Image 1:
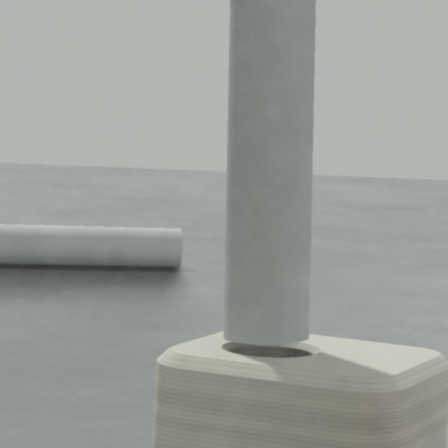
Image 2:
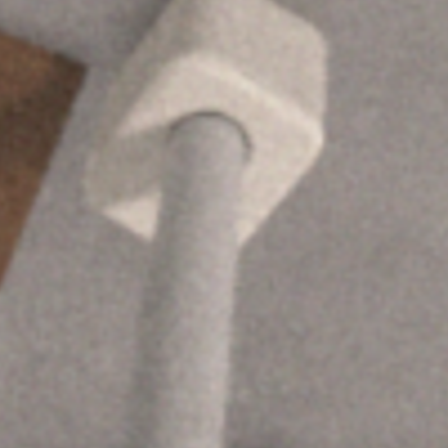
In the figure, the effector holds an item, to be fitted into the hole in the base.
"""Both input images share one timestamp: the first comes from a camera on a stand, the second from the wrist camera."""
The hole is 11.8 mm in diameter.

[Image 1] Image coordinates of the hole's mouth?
[271, 348]

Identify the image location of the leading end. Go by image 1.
[266, 337]

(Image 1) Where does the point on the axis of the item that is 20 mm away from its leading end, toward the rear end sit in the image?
[269, 190]

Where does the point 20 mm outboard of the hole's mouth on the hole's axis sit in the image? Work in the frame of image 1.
[279, 201]

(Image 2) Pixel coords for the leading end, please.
[207, 148]

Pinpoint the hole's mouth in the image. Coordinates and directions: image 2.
[208, 146]

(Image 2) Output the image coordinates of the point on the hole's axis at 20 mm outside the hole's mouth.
[195, 226]

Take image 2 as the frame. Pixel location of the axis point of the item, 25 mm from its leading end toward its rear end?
[194, 246]

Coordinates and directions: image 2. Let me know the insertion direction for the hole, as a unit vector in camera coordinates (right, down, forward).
[0.00, -0.44, 0.90]

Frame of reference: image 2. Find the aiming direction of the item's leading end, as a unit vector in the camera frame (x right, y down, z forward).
[-0.03, -0.41, 0.91]

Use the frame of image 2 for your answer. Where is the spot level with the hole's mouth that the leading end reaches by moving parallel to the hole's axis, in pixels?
[208, 142]

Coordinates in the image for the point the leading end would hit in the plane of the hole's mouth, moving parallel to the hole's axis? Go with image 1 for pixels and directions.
[265, 348]

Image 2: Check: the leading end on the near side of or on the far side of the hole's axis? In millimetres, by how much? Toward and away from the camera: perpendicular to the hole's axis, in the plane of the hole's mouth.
0.7 mm to the near side

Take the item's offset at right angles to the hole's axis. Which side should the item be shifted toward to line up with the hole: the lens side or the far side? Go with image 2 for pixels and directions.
the far side

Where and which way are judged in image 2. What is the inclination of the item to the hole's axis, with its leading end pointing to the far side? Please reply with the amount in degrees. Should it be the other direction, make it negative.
2.2

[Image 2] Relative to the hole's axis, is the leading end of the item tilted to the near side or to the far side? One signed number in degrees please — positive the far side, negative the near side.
2.2
